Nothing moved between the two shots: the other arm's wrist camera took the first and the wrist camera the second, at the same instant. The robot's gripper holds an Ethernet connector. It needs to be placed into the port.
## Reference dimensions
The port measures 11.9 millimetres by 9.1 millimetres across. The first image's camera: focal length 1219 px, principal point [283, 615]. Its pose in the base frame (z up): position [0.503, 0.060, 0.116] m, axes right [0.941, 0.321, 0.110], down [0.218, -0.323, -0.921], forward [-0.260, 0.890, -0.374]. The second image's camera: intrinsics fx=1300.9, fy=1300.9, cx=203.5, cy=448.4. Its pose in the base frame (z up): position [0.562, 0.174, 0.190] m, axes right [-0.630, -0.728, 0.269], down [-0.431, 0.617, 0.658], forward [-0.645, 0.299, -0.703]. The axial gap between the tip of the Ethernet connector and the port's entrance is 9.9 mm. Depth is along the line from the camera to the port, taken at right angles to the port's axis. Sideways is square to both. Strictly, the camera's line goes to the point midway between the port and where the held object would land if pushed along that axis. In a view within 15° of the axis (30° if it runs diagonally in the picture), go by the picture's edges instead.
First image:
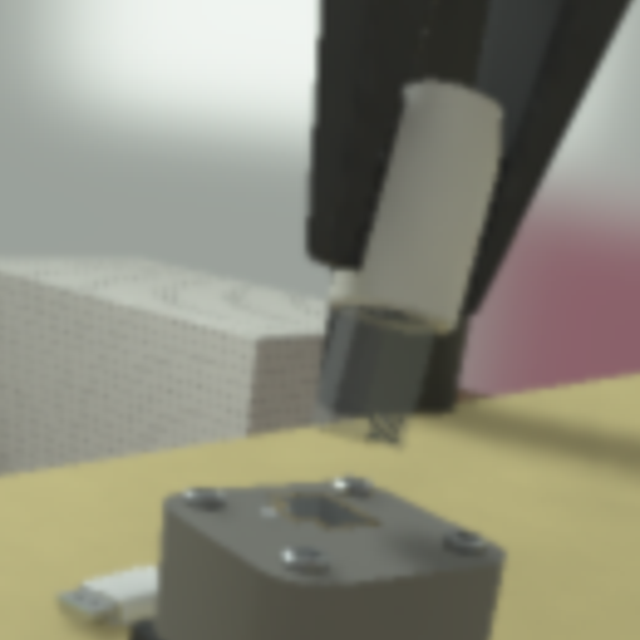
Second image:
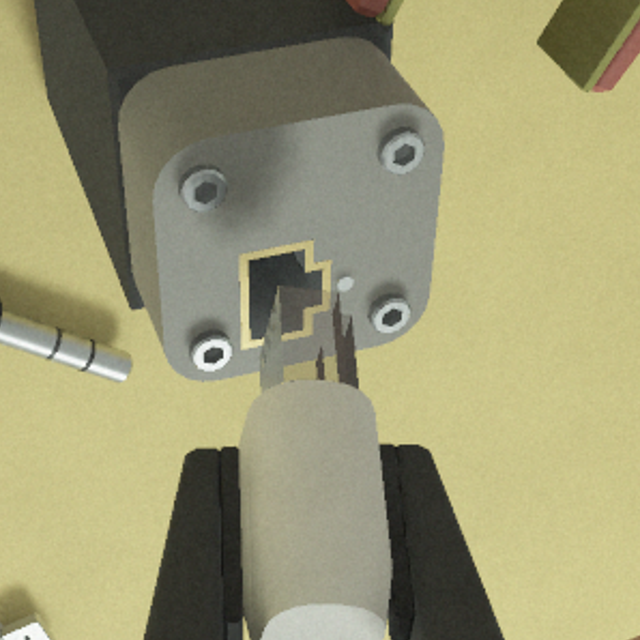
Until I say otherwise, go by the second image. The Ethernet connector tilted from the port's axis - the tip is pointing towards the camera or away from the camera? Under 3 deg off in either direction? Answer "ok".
ok
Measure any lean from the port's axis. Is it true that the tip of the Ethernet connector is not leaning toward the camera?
No
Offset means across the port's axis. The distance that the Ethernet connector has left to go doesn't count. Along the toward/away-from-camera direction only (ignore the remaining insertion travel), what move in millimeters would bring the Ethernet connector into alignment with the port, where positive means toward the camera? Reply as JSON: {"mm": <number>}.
{"mm": -3.5}
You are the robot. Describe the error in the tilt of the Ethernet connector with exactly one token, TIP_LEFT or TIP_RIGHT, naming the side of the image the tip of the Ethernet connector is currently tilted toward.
TIP_RIGHT
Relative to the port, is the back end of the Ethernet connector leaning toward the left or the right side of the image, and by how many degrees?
Toward the left side, 18 degrees
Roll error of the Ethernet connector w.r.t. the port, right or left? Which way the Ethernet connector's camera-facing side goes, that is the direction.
Right
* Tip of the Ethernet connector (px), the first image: [356, 440]
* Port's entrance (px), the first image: [325, 510]
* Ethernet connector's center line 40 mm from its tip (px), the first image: [443, 108]
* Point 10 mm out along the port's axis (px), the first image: [335, 432]
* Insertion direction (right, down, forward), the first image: [-0.11, 0.92, 0.37]
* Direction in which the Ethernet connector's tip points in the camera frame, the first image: [-0.25, 0.96, 0.10]
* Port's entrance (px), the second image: [276, 295]
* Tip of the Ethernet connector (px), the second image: [297, 323]
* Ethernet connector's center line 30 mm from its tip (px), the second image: [313, 550]
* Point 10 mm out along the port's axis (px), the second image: [304, 347]
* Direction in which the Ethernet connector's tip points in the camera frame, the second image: [0.00, -0.79, 0.61]
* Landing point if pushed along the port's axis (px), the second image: [270, 273]
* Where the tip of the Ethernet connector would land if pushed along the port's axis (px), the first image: [346, 518]
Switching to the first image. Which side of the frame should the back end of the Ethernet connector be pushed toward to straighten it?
Left
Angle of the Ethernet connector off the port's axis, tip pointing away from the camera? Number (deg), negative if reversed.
-16
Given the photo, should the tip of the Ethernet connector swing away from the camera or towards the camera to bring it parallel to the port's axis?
Away
